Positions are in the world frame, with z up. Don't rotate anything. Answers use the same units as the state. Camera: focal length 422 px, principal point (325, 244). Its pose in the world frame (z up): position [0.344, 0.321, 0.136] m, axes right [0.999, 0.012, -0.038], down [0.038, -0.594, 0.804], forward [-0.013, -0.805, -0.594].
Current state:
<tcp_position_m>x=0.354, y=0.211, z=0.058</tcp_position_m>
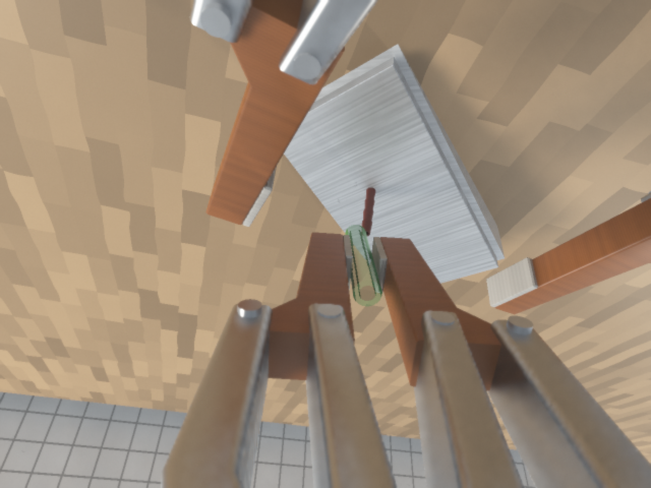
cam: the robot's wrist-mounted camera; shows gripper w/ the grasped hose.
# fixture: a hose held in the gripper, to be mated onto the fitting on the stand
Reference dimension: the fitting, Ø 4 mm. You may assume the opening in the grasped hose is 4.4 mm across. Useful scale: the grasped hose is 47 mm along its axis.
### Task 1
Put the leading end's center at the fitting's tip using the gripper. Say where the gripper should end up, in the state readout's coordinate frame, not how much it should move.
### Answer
x=0.358, y=0.210, z=0.056
